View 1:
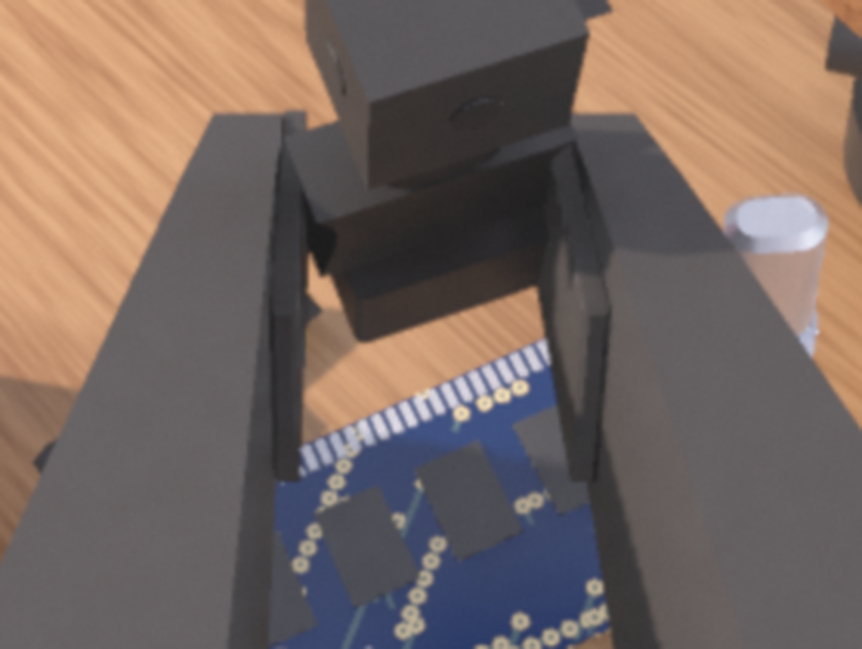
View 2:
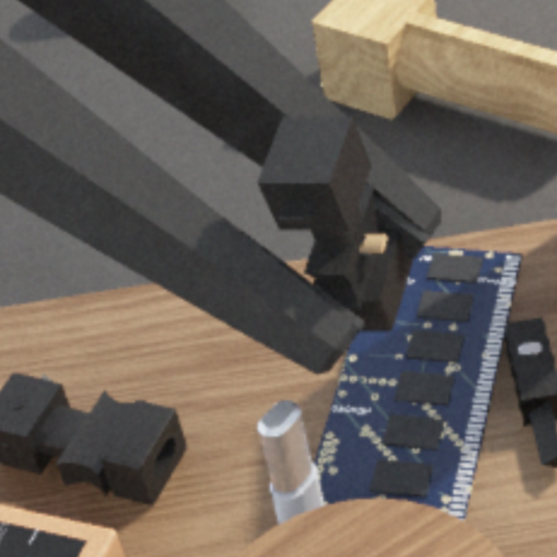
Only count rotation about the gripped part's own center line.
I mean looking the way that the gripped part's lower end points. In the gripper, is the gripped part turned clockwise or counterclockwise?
counterclockwise
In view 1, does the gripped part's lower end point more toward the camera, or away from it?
away
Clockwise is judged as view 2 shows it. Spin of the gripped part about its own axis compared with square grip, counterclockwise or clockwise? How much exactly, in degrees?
20° counterclockwise
